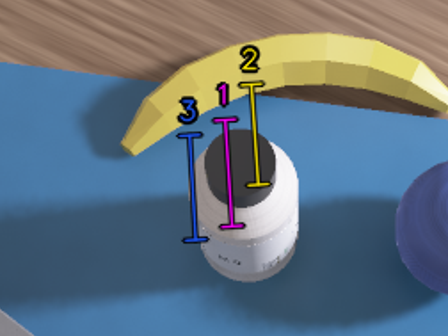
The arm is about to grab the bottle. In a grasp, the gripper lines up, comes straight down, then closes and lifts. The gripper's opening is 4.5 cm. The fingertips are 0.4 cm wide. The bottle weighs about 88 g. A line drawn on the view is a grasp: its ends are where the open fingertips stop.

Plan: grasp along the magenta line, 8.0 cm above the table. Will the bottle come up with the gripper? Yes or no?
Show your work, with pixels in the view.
Open fingertips: (225, 119) and (232, 226)
Way in: clear.
The fingers overlap it by 1.2 cm from their tips.
Width at the pads: 2.6 cm
Once gripped, the pads press on it about 15° from head-on.
Weight: about 88 g
Center of mass: (245, 206), 0.5 cm horizontally from the middle of where it's gripped
The pads can hold that.
Answer: Yes
